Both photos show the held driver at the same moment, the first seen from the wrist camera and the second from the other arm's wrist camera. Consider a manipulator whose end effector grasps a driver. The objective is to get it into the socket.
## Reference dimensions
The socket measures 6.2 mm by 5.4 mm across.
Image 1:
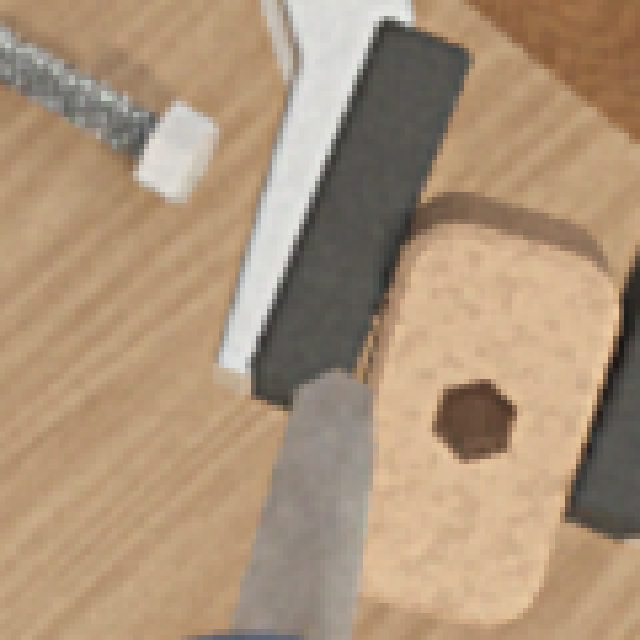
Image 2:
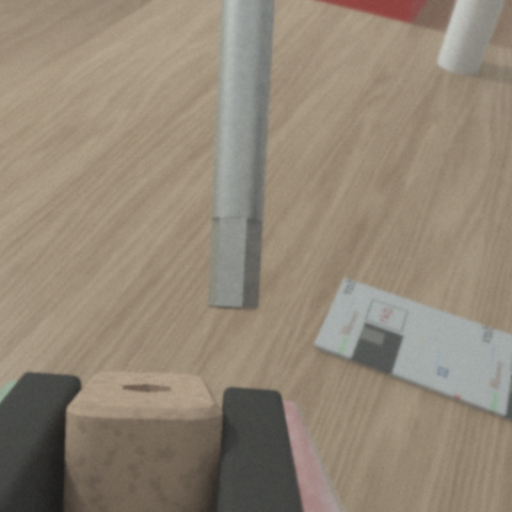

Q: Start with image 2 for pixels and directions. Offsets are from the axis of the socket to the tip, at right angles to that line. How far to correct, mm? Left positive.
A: 9.2 mm
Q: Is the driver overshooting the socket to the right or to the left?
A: right
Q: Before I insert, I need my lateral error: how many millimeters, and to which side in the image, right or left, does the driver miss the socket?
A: 9.2 mm, right
